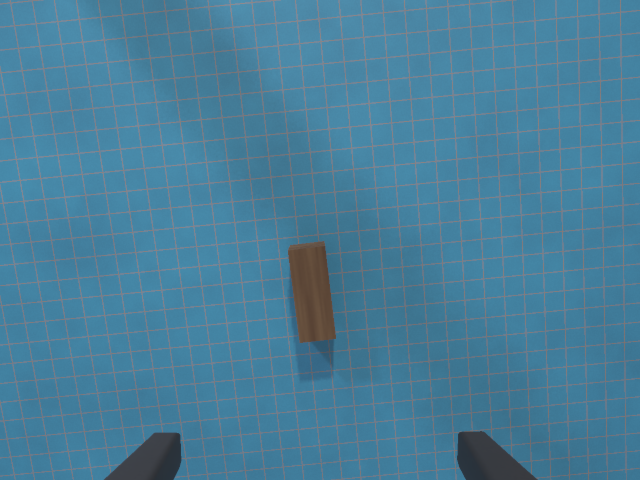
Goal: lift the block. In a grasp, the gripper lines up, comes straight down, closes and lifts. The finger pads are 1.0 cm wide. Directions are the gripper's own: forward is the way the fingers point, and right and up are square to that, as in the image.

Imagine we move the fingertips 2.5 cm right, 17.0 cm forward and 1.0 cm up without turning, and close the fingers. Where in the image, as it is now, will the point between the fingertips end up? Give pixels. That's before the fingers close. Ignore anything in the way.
(356, 275)

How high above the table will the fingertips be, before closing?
-0.5 cm

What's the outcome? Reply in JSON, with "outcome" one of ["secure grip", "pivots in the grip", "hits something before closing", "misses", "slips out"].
{"outcome": "hits something before closing"}

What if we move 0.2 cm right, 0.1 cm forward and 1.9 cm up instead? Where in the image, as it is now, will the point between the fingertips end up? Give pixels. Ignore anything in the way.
(327, 377)

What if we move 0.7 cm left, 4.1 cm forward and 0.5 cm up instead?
(298, 364)

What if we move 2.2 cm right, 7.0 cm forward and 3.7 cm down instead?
(369, 431)
